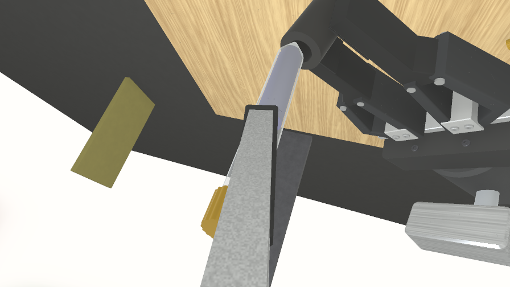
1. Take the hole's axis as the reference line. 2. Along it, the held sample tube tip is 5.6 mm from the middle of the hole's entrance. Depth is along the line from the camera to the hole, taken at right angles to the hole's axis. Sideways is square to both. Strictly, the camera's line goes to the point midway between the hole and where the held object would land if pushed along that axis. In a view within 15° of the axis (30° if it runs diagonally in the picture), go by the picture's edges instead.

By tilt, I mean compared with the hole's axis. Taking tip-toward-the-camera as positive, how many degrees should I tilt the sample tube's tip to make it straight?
17 degrees
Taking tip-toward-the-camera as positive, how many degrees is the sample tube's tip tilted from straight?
-17 degrees
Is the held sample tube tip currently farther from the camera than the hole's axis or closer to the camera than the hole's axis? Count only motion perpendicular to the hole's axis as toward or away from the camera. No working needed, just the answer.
closer
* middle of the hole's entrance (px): [300, 51]
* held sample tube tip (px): [294, 44]
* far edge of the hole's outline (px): [294, 58]
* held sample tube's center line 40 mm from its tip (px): [275, 98]
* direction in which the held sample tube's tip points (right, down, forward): [0.27, -0.73, 0.64]
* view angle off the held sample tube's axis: 31°
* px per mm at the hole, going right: 2.0
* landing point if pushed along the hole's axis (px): [299, 37]
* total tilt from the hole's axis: 19°
